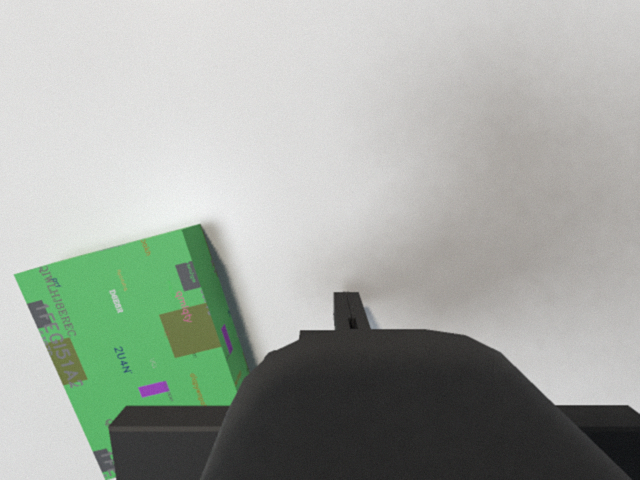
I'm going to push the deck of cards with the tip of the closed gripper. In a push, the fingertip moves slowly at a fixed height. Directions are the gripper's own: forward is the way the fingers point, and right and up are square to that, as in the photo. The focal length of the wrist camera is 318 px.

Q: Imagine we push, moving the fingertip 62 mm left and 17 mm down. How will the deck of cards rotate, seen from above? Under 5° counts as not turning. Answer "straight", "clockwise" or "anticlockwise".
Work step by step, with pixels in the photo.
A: The push goes from (345, 302) to (196, 341).
In the photo, it goes mostly left.
The center of mass is at (152, 352).
The push's line passes through the center of mass.
Pushing left, through the center of mass, slides it with almost no turn.
Answer: straight
